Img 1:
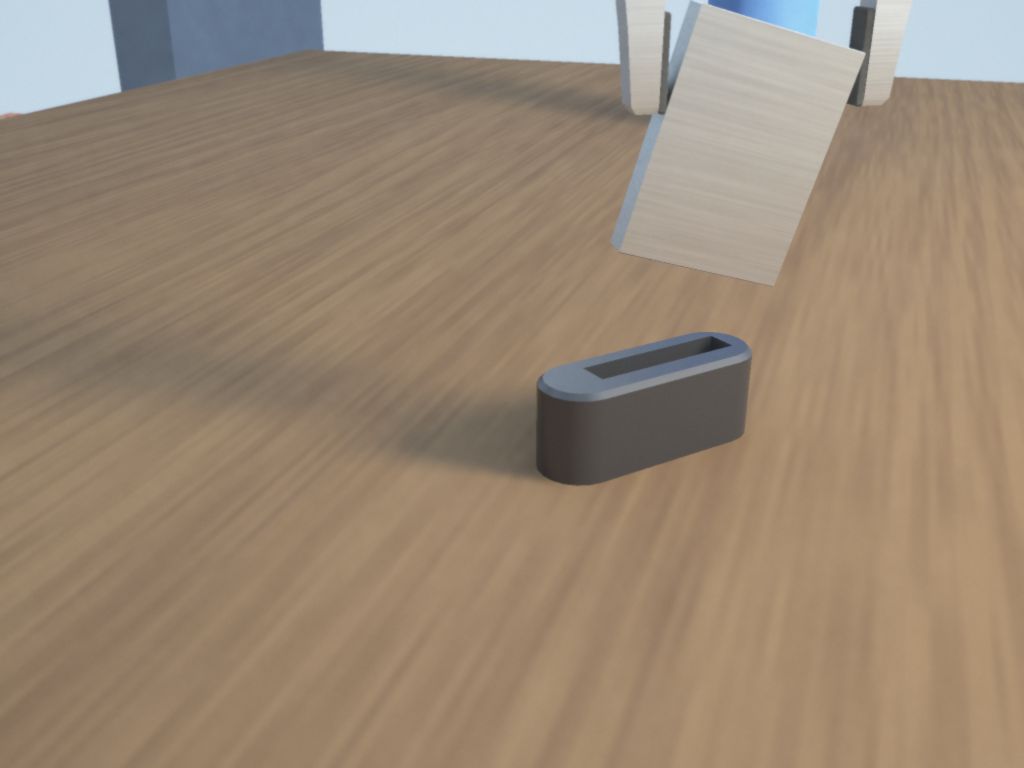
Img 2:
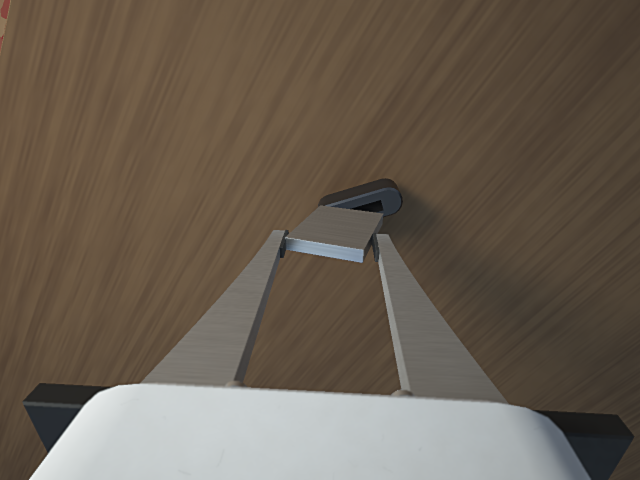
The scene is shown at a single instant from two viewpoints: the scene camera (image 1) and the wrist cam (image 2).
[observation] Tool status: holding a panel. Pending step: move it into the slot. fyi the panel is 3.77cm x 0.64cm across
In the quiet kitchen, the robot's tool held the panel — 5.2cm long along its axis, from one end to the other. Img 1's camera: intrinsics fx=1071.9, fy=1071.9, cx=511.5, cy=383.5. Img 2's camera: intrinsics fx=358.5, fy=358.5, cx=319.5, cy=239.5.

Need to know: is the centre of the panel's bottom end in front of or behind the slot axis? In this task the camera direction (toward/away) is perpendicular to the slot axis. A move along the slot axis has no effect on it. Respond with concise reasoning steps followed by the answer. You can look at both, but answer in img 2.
Img 2: leading end at [350, 214], slot at [353, 213]
Img 1: leading end at [692, 265], slot at [659, 356]
Let g be the gap along the axis, d the offset away from img 2's camera, and s the offset to the right in img 2
s ≈ -1.7 mm
In img 2 it looks 0.5 mm out along the axis: 0.37 g + 0.93 d + 0.01 s = 0.5
In img 1 it looks 20.2 mm out along the axis: 0.93 g + 0.33 d - 0.18 s = 20.2
Solving: g = 24.7 mm, d = -9.3 mm
So: in front
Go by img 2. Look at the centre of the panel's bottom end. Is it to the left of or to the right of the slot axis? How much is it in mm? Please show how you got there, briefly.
Leading end at [350, 214], slot at [353, 213]
Gap along the axis ≈ 24.9 mm
Pushed straight in, it lands at [349, 200]
Its miss has a component of 2.6 px to the left
Scale that way ≈ 1.54 px/mm
Offset = 2.6 / 1.54 = 1.7 mm
So: left, 1.7 mm
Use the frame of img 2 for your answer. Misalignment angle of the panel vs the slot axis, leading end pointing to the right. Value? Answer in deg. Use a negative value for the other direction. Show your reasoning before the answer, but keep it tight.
Leading end at [350, 214]
50 mm back along its center line: [323, 248]
If it were straight, that would be at [353, 255]
The difference has a component of 28.8 px to the left
At about 2.17 px/mm, that's 28.8 / 2.17 = 13.3 mm
Its rear end leans asin(13.3 / 50) = 15° that way, so its leading end points to the right
So: +15
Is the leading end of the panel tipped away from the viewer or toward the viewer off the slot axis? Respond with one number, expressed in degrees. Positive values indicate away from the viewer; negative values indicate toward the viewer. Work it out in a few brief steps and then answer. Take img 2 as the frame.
Leading end at [350, 214]
50 mm back along its center line: [323, 248]
If it were straight, that would be at [353, 255]
The difference has a component of 6.6 px toward the viewer
At about 1.93 px/mm, that's 6.6 / 1.93 = 3.4 mm
Its rear end leans asin(3.4 / 50) = 4° that way, so its leading end points away from the viewer
So: +4
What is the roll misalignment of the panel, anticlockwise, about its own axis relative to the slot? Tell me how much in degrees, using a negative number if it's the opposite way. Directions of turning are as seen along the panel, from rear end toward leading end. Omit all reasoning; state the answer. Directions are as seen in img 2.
-19
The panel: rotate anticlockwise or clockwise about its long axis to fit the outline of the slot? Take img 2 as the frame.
anticlockwise
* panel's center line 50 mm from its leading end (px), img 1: [776, 34]
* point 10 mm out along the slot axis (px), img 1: [662, 316]
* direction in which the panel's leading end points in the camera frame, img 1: [-0.27, 0.89, 0.37]
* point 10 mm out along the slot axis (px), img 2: [353, 219]
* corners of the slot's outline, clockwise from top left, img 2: [323, 216], [380, 199], [383, 210], [327, 226]
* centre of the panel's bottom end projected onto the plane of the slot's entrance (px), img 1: [685, 370]
